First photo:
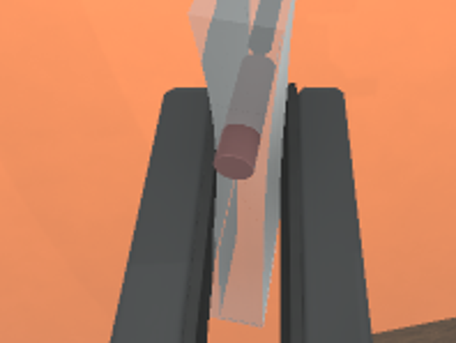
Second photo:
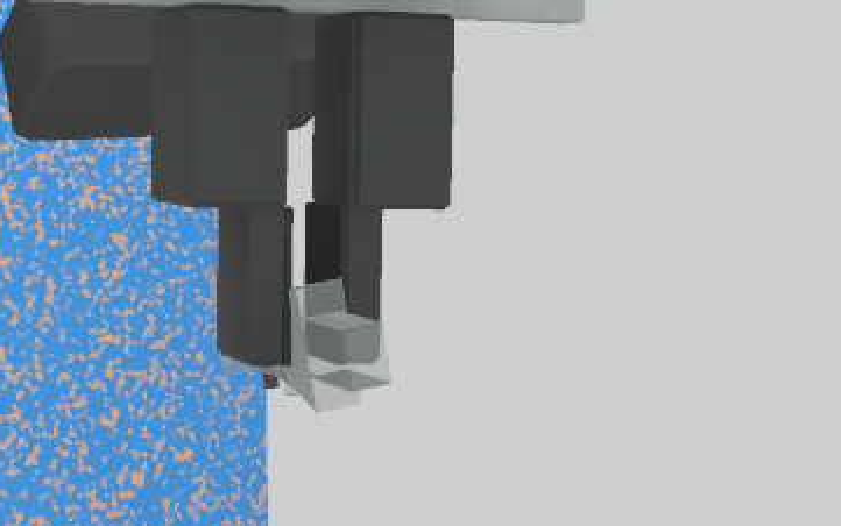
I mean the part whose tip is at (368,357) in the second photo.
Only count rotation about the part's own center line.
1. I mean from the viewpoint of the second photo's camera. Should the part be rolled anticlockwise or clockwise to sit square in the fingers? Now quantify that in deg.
10 deg clockwise
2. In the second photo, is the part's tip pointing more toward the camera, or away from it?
toward
